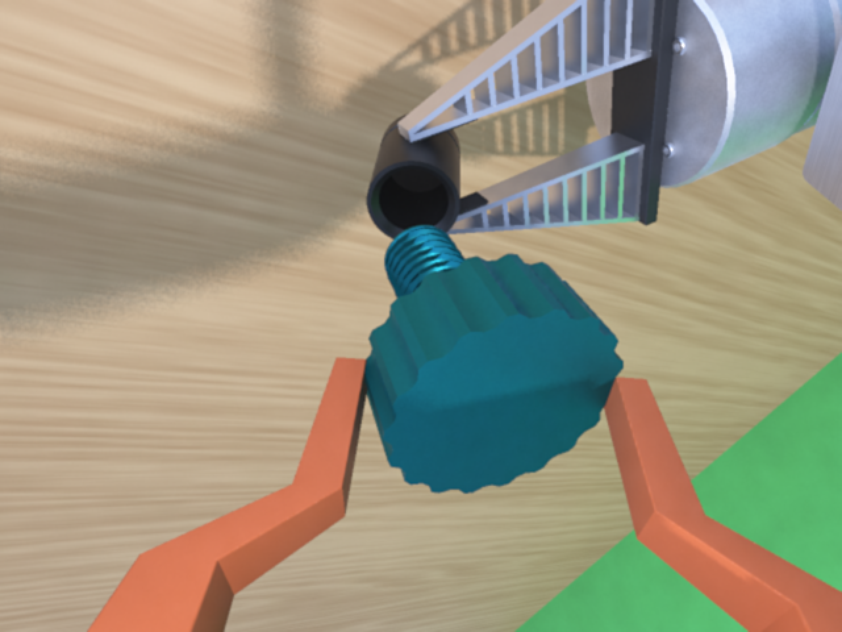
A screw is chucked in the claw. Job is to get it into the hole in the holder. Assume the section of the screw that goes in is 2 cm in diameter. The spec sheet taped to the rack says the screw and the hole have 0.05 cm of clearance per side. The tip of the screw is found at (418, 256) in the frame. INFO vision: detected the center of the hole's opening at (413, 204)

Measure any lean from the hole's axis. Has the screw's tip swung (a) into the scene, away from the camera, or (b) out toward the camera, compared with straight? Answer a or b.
a
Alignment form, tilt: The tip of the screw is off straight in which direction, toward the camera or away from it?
The tip is off straight by 5° away from the camera.
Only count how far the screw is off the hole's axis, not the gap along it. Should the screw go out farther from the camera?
No
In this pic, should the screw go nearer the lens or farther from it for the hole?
Nearer
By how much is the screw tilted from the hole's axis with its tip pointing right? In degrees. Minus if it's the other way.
-20
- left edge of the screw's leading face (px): (385, 258)
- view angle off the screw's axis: 36°
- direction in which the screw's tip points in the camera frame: [-0.30, -0.60, 0.74]
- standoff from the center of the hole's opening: 23.3 mm
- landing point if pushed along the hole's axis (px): (423, 211)
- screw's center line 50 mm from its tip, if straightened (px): (402, 403)
